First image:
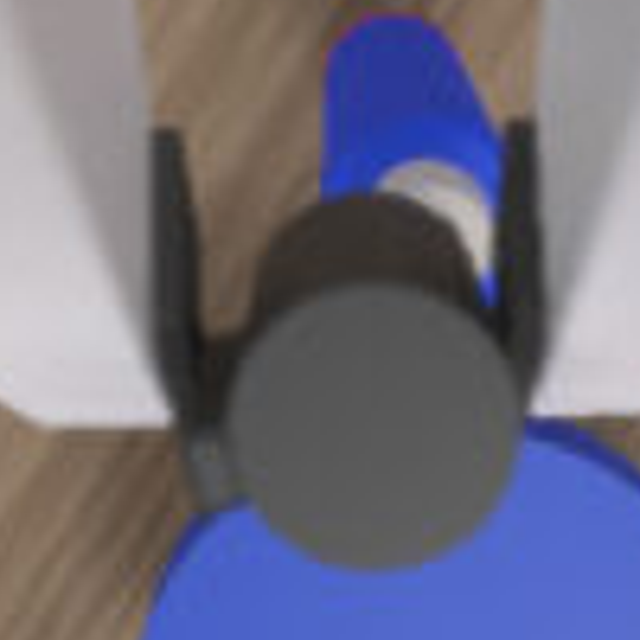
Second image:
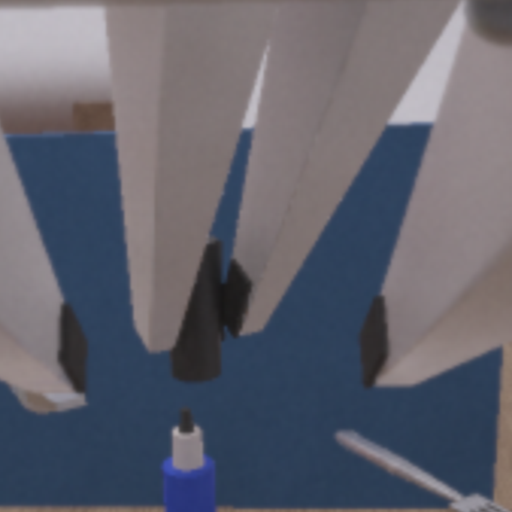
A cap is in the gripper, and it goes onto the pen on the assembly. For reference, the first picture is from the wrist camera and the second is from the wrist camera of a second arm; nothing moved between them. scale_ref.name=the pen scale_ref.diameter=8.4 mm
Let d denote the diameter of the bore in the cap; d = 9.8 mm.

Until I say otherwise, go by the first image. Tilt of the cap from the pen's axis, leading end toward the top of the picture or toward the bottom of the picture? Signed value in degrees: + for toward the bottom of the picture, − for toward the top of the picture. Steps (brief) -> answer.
Leading end at [366, 304]
30 mm back along its center line: [373, 407]
If it were straight, that would be at [373, 407]
The difference has a component of 0.0 px toward the top of the picture
At about 21.1 px/mm, that's 0.0 / 21.1 = 0.0 mm
Its rear end leans asin(0.0 / 30) = 0° that way
Answer: 0
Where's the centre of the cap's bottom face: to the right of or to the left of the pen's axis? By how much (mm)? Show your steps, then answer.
Leading end at [366, 304], pen at [433, 260]
Gap along the axis ≈ 8.6 mm
Pushed straight on, it lands at [365, 280]
Its miss has a component of 68.4 px left
Scale that way ≈ 16.85 px/mm
Offset = 68.4 / 16.85 = 4.1 mm
Answer: 4.1 mm left
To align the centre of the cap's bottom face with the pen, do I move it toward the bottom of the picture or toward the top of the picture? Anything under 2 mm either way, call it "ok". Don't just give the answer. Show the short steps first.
Leading end at [366, 304], pen at [433, 260]
Gap along the axis ≈ 8.6 mm
Pushed straight on, it lands at [365, 280]
Its miss has a component of 20.8 px toward the bottom of the picture
Scale that way ≈ 16.66 px/mm
Offset = 20.8 / 16.66 = 1.2 mm
Answer: ok
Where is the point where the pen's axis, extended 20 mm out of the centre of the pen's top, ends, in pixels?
[446, 315]
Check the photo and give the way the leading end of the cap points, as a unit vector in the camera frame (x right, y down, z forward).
[0.01, -0.12, 0.99]
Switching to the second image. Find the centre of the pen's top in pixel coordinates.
[185, 409]
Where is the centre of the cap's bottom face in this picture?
[196, 373]
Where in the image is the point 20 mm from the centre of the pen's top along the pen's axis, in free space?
[182, 335]
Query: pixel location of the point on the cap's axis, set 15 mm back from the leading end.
[194, 318]
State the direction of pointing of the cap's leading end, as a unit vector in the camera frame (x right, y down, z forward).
[0.03, 0.96, 0.29]
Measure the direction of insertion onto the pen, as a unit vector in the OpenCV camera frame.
[0.03, 0.96, 0.29]
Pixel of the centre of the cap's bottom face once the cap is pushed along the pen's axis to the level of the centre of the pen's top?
[197, 404]
